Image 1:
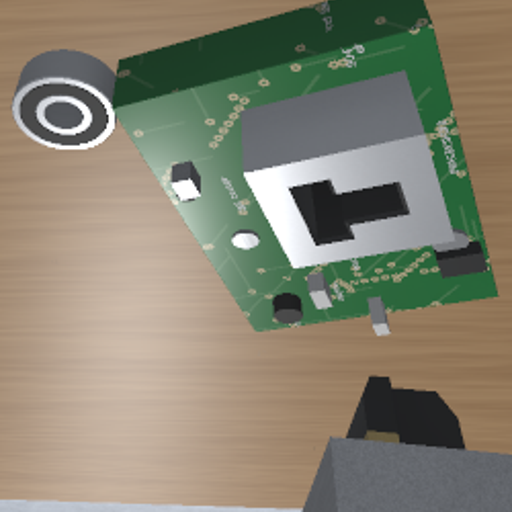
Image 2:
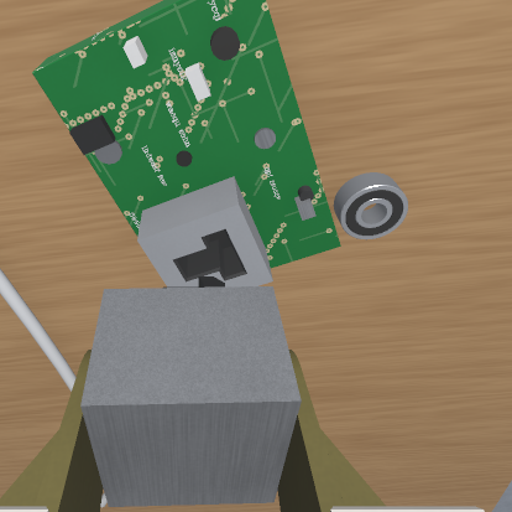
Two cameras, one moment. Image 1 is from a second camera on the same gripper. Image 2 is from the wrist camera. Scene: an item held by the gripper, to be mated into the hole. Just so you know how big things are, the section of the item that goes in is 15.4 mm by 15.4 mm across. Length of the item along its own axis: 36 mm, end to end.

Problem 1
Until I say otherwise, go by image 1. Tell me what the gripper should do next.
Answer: Turn the item 24 degrees anticlockwise, as seen from its tail end. Move the item 1 mm to the left and 14 mm nearer to the camera. Then slide it straight in.
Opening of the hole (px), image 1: x=352, y=208
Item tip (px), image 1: x=397, y=395
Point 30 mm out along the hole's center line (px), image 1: x=384, y=376
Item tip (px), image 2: x=187, y=294
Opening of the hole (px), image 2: x=207, y=261
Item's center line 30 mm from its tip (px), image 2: x=190, y=423
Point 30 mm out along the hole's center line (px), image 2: x=211, y=344
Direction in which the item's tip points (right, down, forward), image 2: [-0.02, -0.58, 0.81]
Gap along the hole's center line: 26 mm
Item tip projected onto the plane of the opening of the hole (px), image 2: x=188, y=225
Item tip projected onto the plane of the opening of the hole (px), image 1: x=369, y=252
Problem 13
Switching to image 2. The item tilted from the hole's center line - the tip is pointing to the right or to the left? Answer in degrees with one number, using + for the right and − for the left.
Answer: -1
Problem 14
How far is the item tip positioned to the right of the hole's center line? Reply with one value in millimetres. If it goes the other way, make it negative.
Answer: -5
